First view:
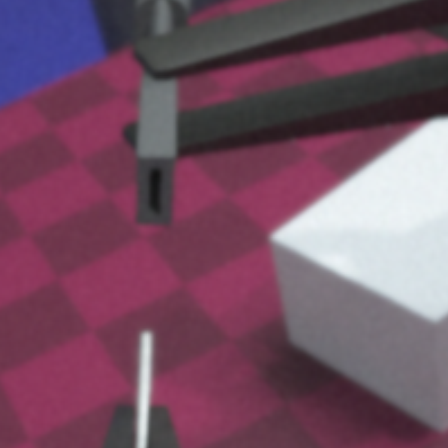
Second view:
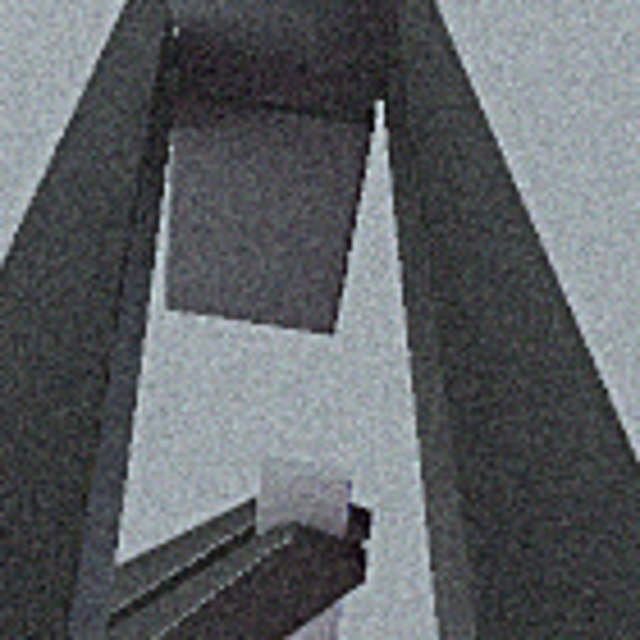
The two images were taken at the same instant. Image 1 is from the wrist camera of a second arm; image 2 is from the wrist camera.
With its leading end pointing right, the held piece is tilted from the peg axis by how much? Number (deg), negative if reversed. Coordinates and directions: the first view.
0
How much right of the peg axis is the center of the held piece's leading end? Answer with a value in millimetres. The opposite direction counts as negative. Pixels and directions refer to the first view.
0
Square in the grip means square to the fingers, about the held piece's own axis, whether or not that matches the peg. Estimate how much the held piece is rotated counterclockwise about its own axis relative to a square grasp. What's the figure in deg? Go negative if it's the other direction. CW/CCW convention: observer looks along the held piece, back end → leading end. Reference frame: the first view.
-7
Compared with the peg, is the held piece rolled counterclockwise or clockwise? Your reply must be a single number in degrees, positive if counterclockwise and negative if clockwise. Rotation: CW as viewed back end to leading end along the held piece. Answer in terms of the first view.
+1
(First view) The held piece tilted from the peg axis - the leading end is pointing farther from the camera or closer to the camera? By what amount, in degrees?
3 degrees closer
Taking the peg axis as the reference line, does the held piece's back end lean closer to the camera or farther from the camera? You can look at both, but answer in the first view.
Farther
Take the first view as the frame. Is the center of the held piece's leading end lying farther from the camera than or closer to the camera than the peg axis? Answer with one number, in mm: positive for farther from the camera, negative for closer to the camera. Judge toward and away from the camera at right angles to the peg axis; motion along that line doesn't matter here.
-4
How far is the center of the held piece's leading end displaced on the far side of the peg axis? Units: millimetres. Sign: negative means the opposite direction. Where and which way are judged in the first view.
-4
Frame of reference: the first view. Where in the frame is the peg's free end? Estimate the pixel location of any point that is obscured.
(146,354)
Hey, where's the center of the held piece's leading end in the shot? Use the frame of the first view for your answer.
(154,192)
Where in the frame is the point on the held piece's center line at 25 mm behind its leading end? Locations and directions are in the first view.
(158,102)
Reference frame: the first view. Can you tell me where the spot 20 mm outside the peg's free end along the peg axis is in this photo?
(150,248)
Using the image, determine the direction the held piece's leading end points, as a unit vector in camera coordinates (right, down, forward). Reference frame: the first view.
[-0.05, 0.71, -0.70]
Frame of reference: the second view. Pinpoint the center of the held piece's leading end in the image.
(253,289)
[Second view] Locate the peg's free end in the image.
(304,468)
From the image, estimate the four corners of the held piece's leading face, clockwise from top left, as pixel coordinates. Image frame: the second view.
(175,242), (343,268), (334,338), (162,311)
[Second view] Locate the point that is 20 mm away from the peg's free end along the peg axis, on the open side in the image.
(310,345)
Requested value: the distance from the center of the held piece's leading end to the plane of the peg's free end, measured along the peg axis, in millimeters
27
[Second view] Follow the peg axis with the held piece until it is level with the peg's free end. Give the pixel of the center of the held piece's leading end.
(254,465)
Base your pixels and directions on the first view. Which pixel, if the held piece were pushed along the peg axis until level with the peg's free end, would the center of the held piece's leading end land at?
(149,331)
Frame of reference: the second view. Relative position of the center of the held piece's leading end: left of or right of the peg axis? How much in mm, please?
4 mm left
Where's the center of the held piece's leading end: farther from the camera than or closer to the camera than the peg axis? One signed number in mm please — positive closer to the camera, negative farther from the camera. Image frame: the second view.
0
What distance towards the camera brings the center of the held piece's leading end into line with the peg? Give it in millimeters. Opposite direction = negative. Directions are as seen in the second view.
0
